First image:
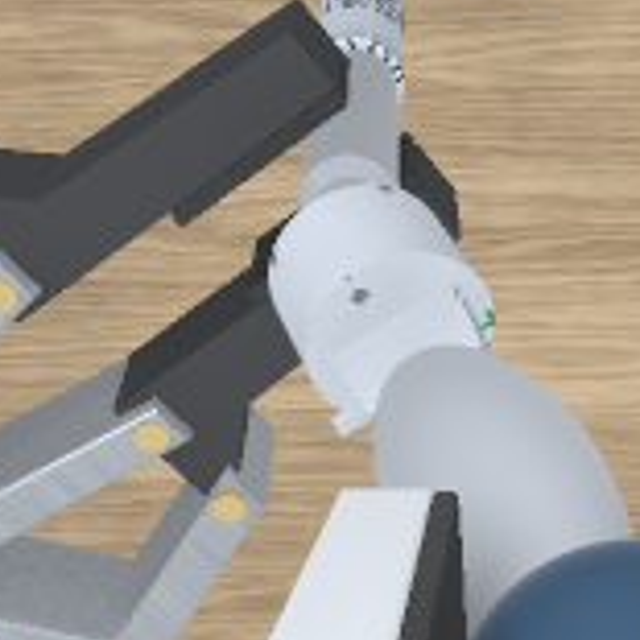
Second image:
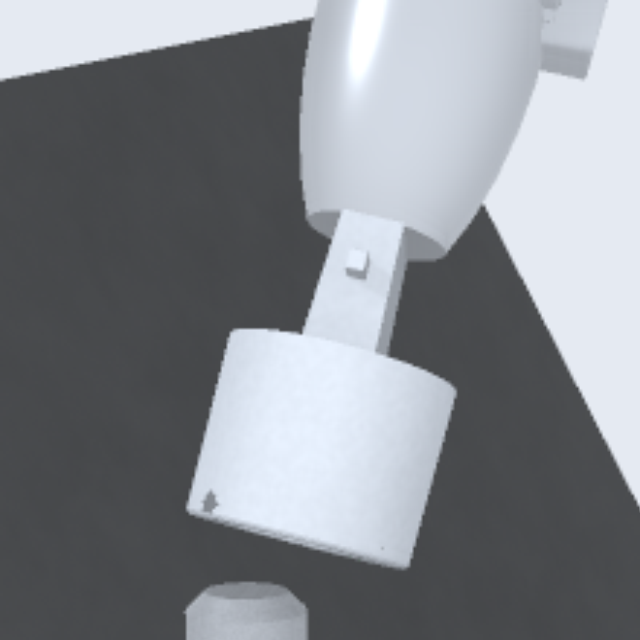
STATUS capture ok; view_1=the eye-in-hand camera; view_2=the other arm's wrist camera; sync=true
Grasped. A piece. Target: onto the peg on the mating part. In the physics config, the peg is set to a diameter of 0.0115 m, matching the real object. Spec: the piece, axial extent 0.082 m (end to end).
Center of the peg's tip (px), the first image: [349, 207]
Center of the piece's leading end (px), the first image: [358, 265]
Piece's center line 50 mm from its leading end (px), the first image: [522, 537]
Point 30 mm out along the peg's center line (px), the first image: [342, 325]
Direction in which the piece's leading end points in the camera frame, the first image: [-0.43, -0.55, 0.72]
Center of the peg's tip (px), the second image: [246, 590]
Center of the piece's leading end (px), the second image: [296, 541]
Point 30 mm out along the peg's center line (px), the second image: [243, 249]
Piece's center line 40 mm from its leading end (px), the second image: [414, 88]
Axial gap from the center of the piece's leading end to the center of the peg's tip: 5.0 mm
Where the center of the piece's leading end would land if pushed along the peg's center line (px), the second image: [296, 595]
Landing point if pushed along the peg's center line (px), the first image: [359, 248]

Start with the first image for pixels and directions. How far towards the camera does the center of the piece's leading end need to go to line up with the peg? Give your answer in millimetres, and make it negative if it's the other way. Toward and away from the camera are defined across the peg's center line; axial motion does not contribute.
5.0

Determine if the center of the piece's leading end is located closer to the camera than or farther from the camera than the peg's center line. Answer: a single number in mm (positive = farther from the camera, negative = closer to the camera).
5.0

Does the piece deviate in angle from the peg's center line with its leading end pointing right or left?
Left

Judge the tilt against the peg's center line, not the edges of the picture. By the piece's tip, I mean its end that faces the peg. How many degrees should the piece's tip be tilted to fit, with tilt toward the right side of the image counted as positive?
18°

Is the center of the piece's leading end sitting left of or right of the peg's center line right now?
Right

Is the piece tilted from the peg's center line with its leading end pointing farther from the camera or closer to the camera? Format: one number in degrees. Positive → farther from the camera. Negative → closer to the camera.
-4

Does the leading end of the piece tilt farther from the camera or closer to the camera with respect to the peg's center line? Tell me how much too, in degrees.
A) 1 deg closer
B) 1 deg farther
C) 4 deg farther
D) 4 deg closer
D
